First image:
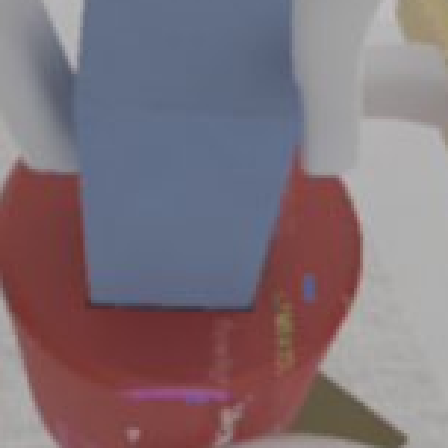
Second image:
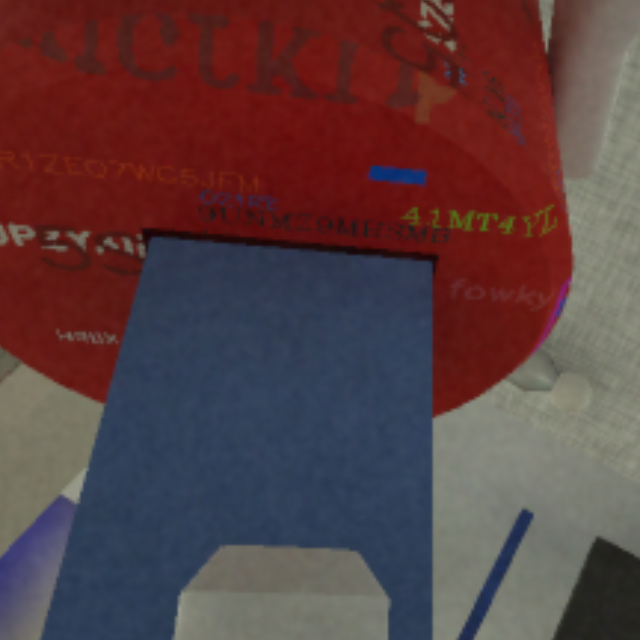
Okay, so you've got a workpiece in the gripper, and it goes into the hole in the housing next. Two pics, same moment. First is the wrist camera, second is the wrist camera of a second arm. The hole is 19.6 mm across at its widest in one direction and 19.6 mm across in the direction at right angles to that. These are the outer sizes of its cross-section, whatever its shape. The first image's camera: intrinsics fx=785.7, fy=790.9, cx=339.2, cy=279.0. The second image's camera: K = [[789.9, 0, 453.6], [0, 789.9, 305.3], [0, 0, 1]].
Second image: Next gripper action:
It's lined up and straight, so push it straight in.

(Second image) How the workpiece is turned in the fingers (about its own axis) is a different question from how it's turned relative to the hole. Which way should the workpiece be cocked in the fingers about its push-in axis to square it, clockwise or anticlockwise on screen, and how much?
clockwise, 6°

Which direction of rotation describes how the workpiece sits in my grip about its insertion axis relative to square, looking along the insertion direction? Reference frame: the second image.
Counterclockwise
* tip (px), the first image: (173, 239)
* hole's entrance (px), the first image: (173, 238)
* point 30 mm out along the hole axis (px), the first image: (189, 69)
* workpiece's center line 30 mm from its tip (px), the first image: (189, 69)
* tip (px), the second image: (295, 326)
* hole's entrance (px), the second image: (293, 324)
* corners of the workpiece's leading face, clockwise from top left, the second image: (151, 235), (432, 260), (403, 393), (183, 379)
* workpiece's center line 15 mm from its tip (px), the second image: (272, 515)
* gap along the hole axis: 0.2 mm
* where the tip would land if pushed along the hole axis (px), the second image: (295, 324)
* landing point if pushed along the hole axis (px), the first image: (173, 239)
